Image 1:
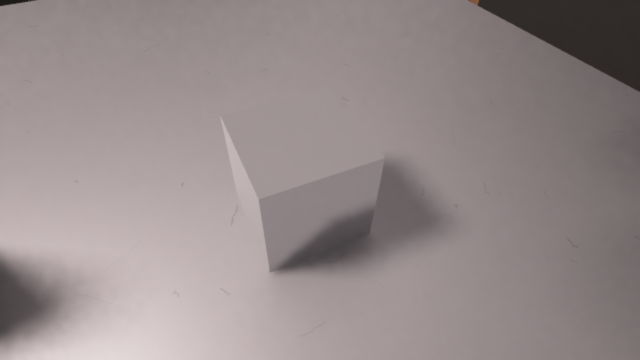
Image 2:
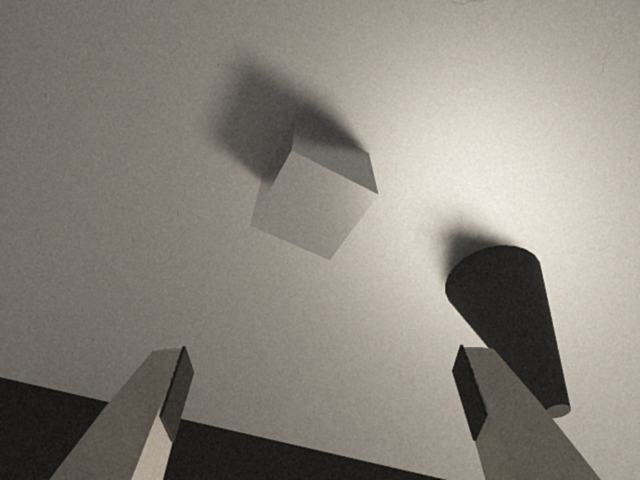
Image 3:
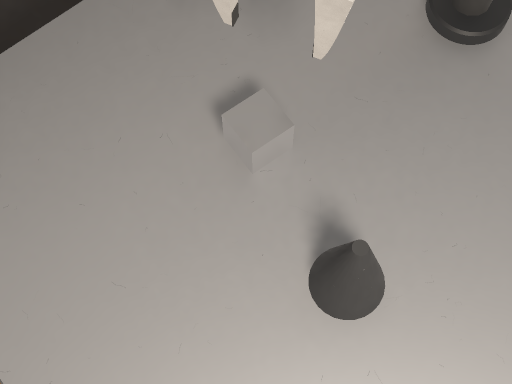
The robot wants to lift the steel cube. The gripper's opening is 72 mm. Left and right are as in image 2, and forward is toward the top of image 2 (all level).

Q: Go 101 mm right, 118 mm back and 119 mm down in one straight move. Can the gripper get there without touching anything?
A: No.
